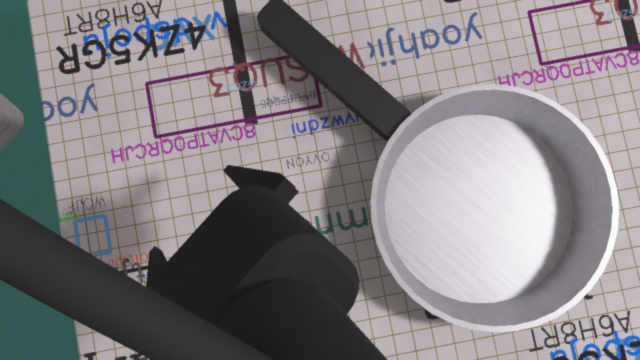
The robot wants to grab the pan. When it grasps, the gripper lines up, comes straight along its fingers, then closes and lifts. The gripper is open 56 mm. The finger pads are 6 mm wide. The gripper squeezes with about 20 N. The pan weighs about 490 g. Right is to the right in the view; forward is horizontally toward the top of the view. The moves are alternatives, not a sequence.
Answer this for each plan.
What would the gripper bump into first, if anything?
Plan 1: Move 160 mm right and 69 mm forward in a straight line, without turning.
Nothing
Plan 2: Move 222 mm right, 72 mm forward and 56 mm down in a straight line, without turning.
The pan
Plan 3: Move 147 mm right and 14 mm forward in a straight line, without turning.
Nothing
